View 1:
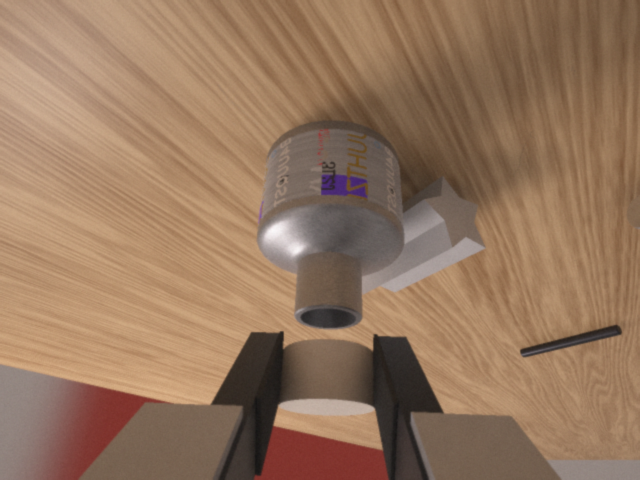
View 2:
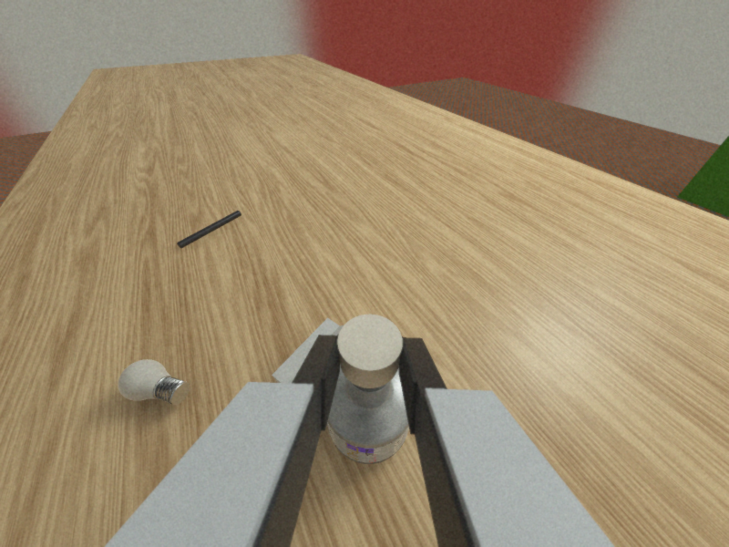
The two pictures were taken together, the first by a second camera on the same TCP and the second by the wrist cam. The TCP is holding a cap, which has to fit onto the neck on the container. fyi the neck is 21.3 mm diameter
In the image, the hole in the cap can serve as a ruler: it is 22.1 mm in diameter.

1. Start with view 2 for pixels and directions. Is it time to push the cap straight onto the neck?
Yes. It's lined up and straight, so guide it straight on.
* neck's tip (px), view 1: (328, 318)
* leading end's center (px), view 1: (327, 352)
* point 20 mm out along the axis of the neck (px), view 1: (326, 385)
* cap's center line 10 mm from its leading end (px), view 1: (327, 386)
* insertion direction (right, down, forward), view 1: [0.04, -0.86, 0.51]
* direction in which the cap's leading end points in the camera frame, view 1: [0.04, -0.86, 0.51]
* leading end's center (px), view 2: (369, 359)
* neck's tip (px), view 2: (369, 370)
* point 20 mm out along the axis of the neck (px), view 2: (370, 348)
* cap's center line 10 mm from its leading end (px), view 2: (369, 347)
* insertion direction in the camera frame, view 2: [0.00, 0.72, 0.70]
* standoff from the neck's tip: 10.5 mm
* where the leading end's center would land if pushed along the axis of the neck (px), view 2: (369, 370)
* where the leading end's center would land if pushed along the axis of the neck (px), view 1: (328, 318)
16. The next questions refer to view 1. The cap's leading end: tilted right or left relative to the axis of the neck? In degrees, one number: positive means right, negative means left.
0.0
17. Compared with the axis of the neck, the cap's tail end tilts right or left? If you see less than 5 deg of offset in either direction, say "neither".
neither
